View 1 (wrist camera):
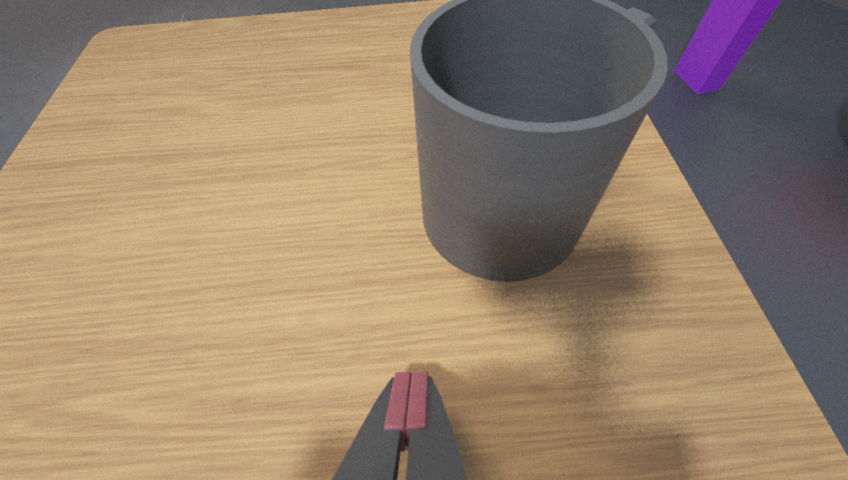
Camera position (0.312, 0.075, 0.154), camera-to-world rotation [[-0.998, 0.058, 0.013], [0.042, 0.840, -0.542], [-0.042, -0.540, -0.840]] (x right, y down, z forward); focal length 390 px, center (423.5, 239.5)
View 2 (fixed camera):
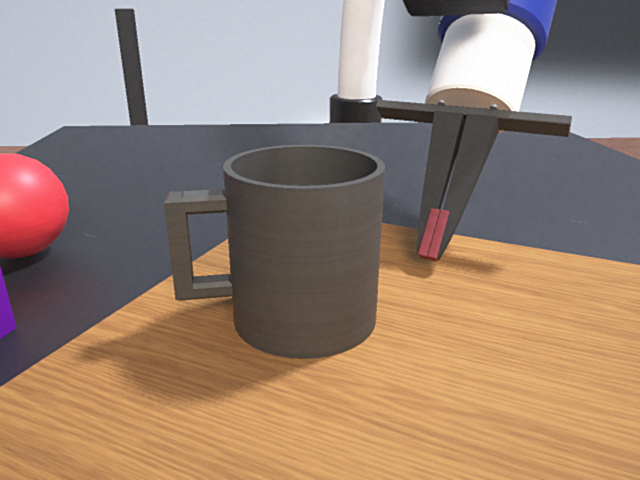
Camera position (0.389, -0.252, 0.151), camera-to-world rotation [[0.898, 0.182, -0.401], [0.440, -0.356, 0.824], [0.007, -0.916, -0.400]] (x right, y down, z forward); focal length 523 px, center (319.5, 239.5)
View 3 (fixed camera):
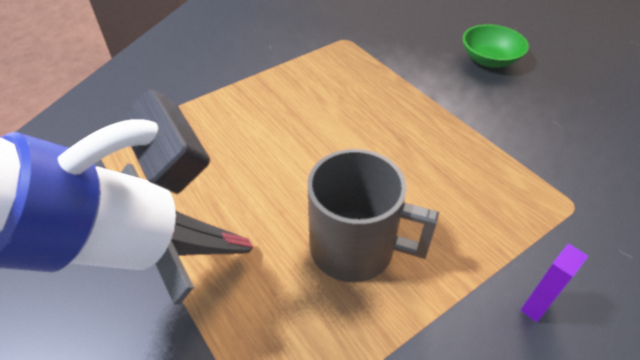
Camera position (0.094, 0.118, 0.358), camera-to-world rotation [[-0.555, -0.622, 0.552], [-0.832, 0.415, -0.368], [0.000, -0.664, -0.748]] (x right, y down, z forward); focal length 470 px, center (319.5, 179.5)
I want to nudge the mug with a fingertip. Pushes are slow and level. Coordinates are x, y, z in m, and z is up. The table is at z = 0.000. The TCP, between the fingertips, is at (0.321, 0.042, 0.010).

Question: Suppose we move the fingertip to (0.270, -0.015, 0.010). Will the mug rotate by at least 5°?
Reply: Yes

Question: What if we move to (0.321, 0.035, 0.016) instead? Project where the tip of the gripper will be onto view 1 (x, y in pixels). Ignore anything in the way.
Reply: (410, 357)

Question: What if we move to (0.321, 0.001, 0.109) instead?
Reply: (373, 55)

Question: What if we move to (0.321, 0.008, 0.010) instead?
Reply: (409, 293)

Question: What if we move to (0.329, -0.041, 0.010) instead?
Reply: (391, 200)
